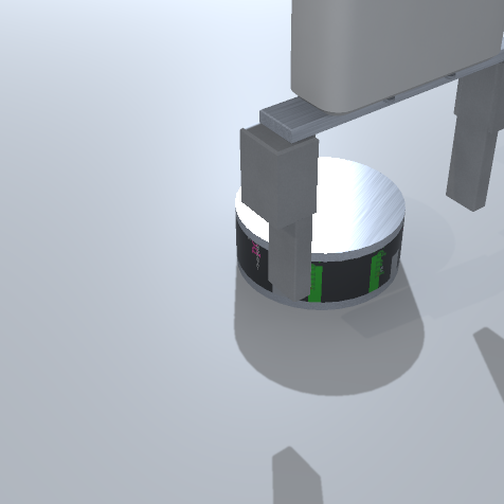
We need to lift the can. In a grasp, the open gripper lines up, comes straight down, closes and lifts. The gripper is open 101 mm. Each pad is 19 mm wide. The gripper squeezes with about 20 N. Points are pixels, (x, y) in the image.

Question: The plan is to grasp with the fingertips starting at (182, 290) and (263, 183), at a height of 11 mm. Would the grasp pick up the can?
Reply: No
